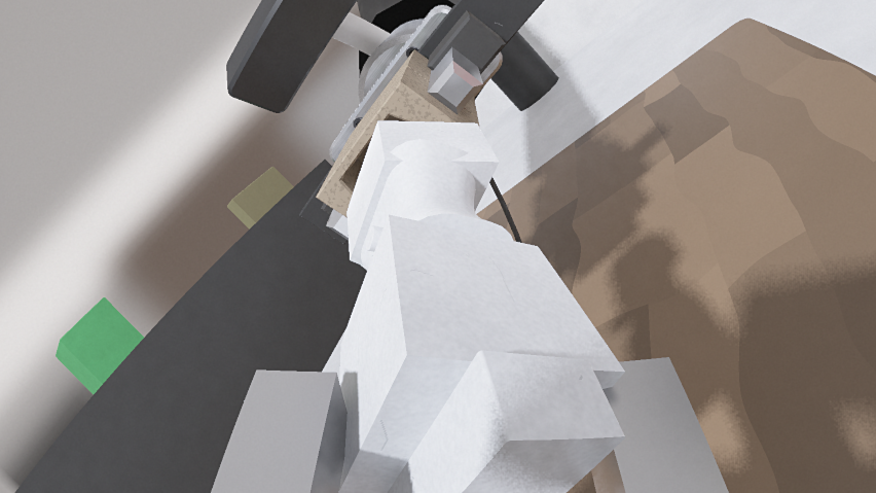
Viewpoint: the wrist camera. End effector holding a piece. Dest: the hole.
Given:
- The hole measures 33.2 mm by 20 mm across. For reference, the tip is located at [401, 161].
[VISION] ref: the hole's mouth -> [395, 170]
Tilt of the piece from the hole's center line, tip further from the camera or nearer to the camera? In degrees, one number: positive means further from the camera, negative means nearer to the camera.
-5
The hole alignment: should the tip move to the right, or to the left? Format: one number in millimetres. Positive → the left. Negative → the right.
+0.9
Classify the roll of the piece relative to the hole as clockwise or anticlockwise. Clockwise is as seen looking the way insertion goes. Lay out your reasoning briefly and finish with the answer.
Across its tip, its midline runs from [371, 154] to [430, 169]
Matched to the hole, that would run from [375, 146] to [426, 176]
So it's rolled about 17° anticlockwise
Answer: Anticlockwise
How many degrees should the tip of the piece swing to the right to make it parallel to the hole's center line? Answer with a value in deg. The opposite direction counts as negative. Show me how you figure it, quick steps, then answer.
Tip at [401, 161]
50 mm back along its center line: [443, 331]
If it were straight, that would be at [371, 298]
The difference has a component of 80.2 px to the right
At about 7.24 px/mm, that's 80.2 / 7.24 = 11.1 mm
Its back end leans asin(11.1 / 50) = 13° that way, so its tip points to the left
Answer: +13
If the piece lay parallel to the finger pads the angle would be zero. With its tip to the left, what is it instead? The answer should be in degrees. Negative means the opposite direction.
+11
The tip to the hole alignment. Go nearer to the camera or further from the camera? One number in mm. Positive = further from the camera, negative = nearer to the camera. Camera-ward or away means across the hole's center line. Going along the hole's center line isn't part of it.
+10.1
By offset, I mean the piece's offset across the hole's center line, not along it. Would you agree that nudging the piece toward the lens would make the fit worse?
Yes
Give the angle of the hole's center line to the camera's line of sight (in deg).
23
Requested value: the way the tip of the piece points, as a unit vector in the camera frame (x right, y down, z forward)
[-0.21, -0.59, 0.78]
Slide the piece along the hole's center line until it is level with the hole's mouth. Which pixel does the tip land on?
[407, 135]
